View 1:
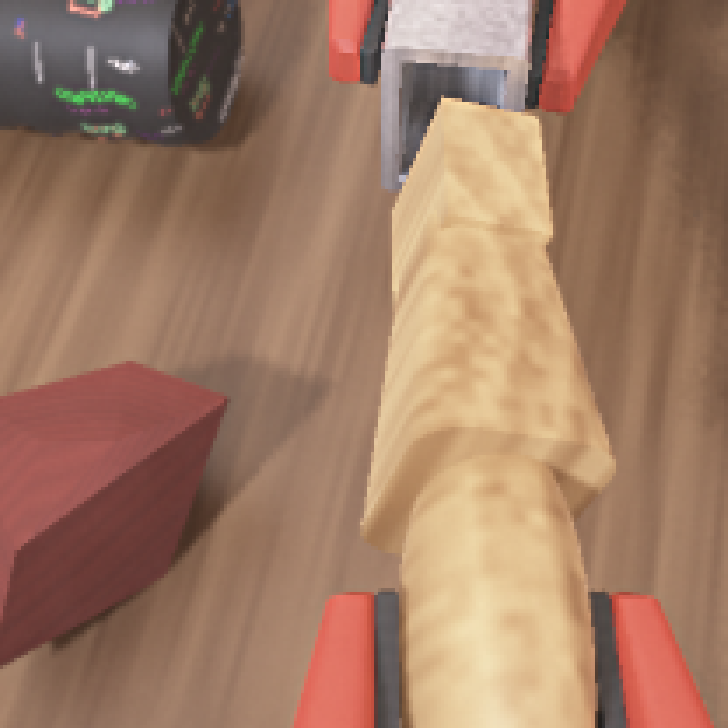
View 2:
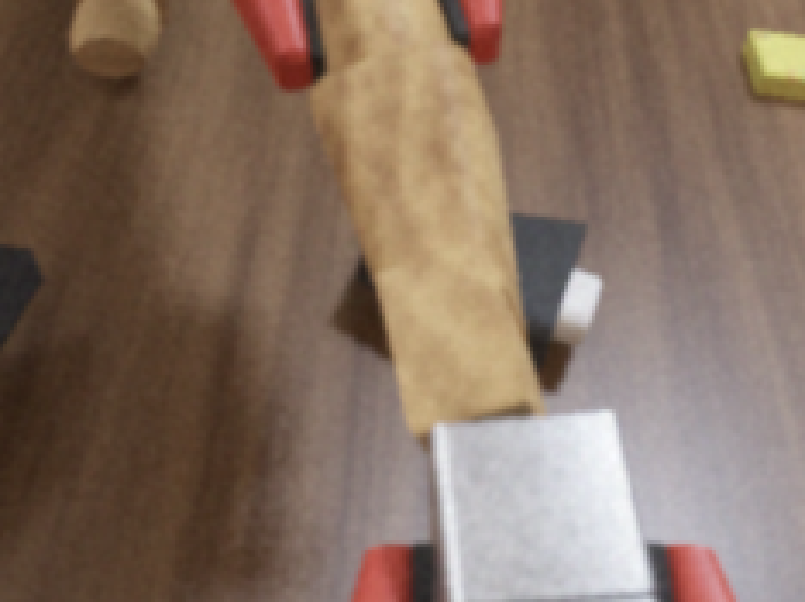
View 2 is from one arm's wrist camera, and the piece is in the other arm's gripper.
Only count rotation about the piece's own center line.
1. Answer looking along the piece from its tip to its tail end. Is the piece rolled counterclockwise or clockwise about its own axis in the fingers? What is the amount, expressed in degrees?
15.2 degrees counterclockwise
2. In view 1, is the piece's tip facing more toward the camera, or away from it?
away
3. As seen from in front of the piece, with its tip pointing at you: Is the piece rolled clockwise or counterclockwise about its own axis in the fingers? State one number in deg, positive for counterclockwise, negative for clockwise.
15.2
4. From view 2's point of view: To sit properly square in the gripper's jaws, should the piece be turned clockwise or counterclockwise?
clockwise
